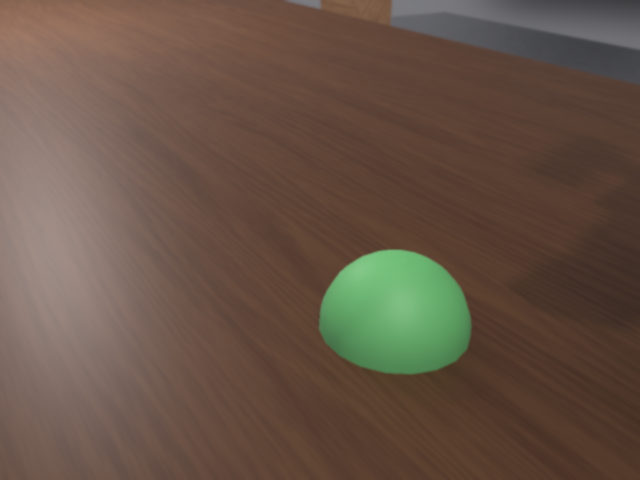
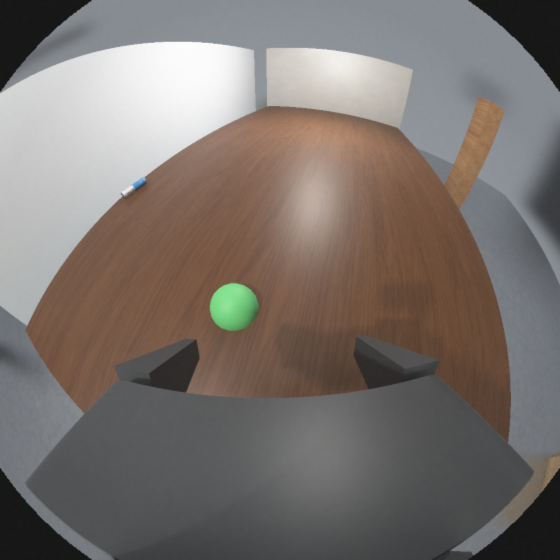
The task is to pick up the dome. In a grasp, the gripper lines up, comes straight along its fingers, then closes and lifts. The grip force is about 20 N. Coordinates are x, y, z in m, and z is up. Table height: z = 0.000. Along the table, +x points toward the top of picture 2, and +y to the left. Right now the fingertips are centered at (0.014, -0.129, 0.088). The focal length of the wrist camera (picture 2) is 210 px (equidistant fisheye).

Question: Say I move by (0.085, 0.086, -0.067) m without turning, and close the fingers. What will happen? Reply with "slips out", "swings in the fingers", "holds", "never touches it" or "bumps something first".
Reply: bumps something first

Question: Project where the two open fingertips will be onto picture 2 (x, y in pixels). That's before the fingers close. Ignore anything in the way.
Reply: (163, 287) and (240, 286)
